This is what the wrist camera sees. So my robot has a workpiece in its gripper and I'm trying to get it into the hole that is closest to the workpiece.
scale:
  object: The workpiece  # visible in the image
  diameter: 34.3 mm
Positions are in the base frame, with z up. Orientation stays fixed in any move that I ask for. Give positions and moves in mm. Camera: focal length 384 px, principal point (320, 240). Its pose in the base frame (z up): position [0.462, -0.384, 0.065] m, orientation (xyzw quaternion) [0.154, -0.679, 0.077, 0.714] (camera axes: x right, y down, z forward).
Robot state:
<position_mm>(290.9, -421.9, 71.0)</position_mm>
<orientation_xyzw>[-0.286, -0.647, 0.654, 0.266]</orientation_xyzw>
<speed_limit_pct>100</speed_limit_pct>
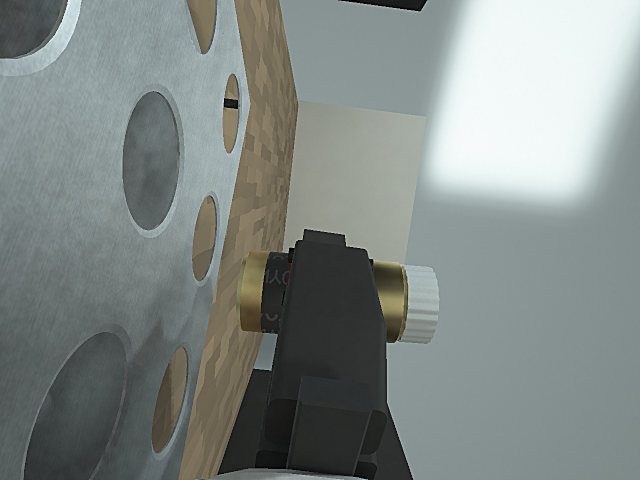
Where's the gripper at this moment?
(290.9, -421.9, 71.0)
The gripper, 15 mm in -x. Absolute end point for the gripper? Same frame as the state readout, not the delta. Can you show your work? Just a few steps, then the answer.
Now at (290.9, -421.9, 71.0)
Move by (-15.0, 0.0, 0.0)
x: 290.9 - 15.0 = 275.9
y: -421.9 + 0.0 = -421.9
z: 71.0 + 0.0 = 71.0
Final answer: (275.9, -421.9, 71.0)
